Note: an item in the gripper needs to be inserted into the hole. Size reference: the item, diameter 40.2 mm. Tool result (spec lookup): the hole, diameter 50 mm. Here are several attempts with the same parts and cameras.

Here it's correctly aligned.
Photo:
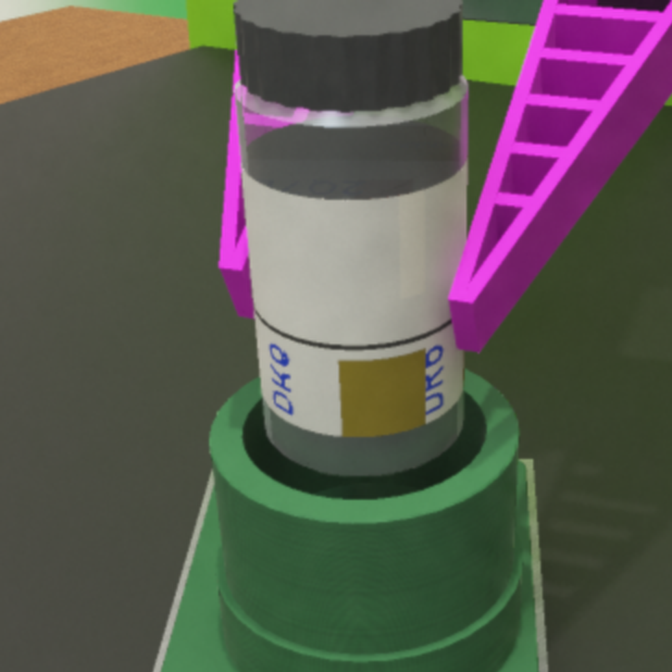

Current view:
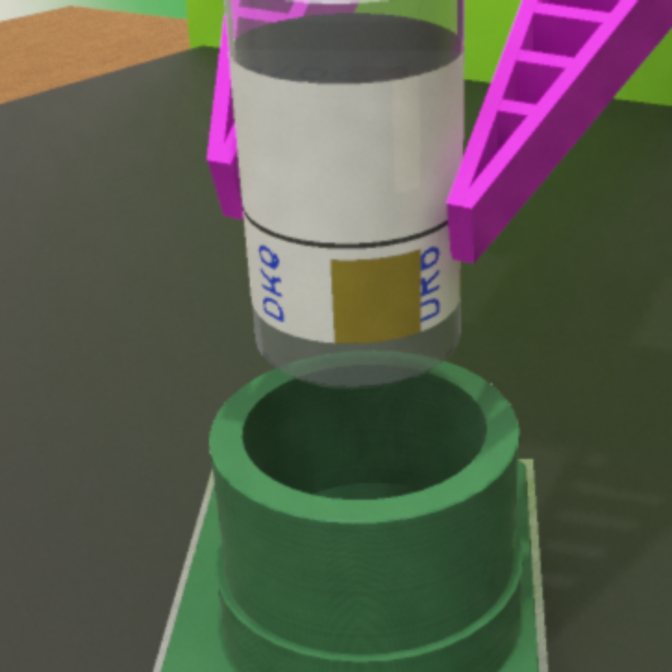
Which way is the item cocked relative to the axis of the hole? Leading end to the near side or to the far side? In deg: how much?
0.0°
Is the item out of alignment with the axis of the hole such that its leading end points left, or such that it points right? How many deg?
0.0°
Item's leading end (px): (358, 340)

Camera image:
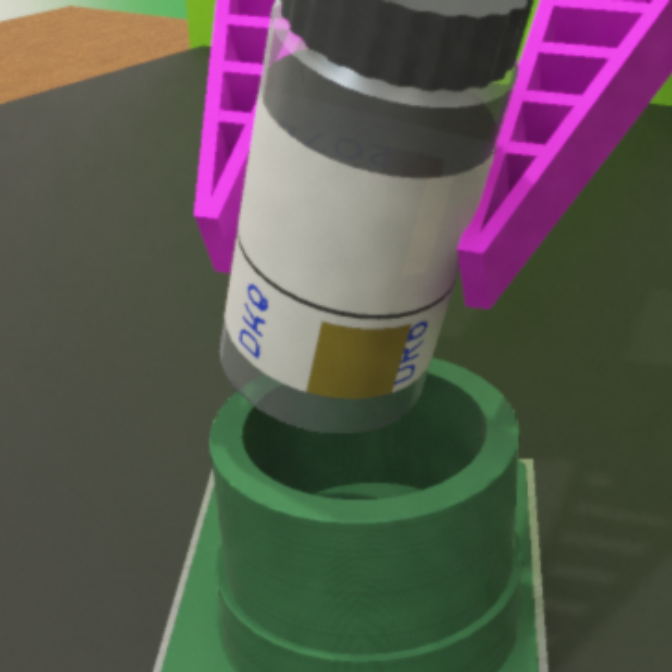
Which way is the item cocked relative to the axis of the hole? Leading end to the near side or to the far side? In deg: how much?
10.7° to the far side
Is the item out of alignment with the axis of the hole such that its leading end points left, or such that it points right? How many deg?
12.6° left
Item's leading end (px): (321, 368)

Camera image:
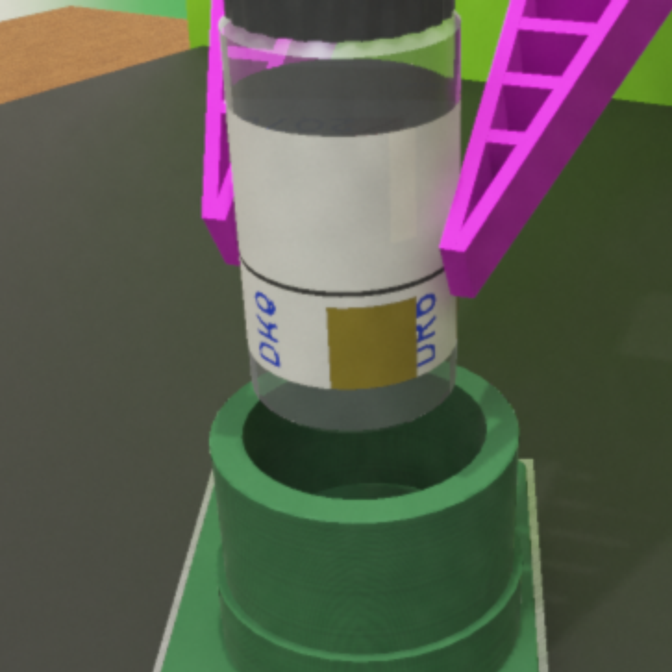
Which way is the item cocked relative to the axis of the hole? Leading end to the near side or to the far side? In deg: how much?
0.1° to the far side
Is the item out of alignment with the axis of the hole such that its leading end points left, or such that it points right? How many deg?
0.2° left
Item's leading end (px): (354, 382)

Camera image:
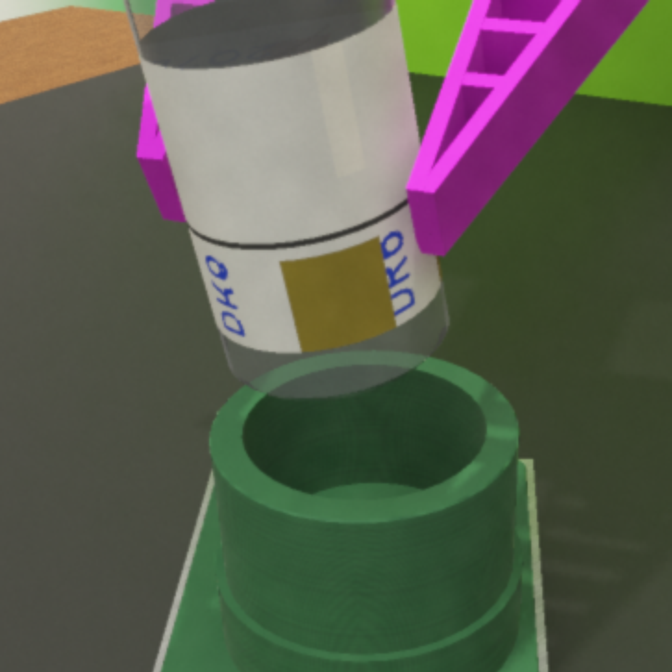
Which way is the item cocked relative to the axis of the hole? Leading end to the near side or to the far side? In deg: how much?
0.1° to the far side
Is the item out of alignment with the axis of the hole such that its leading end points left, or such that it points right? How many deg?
8.7° right
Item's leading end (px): (340, 344)

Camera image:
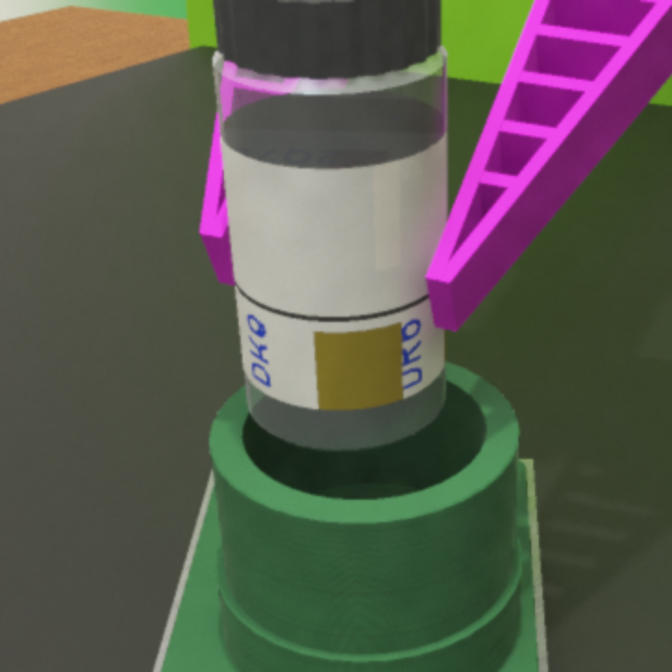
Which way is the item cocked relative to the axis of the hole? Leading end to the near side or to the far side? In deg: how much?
0.0°
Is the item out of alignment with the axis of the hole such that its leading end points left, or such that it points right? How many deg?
0.0°
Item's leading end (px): (347, 401)

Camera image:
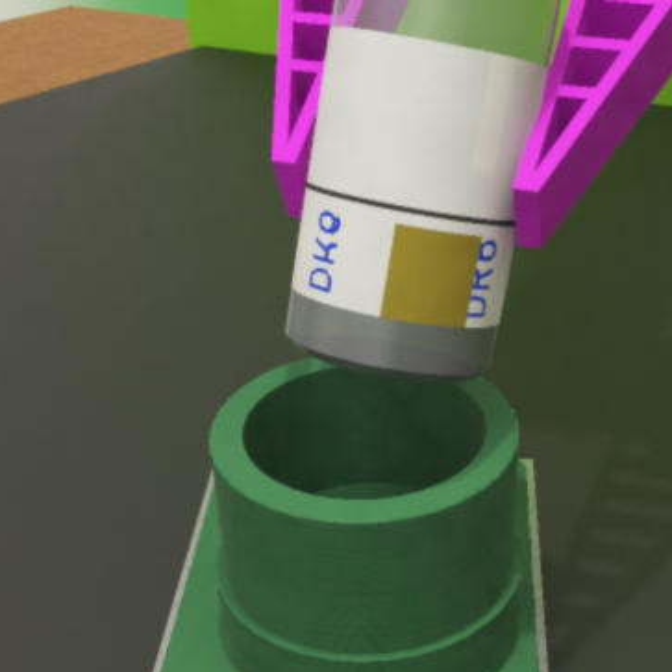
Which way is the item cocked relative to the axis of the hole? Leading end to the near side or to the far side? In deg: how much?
18.9° to the near side
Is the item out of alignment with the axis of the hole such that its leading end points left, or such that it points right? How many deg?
11.3° left
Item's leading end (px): (386, 357)

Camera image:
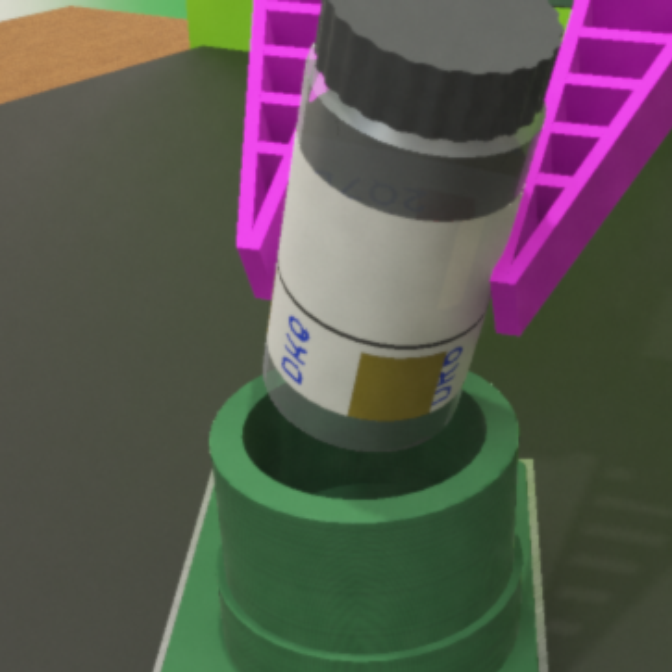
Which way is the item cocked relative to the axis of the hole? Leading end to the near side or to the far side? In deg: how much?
13.6° to the far side
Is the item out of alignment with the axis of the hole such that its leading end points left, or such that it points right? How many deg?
10.7° left
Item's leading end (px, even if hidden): (360, 384)
